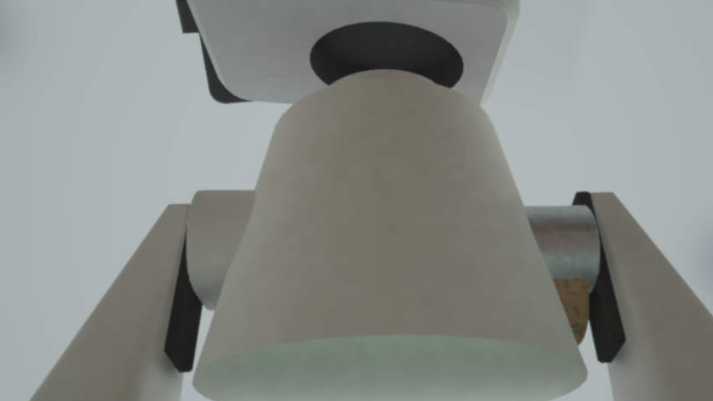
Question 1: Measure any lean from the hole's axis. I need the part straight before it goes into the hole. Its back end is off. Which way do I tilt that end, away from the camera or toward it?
Away from the camera.
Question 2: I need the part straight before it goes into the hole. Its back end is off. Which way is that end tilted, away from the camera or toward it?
Toward the camera.
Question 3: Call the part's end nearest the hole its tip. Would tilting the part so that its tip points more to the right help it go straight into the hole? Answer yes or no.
yes
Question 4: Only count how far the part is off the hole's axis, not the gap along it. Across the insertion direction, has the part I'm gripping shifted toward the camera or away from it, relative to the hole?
It has shifted away from the camera.
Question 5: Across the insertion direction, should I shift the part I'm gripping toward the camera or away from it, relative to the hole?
I should shift it toward the camera.
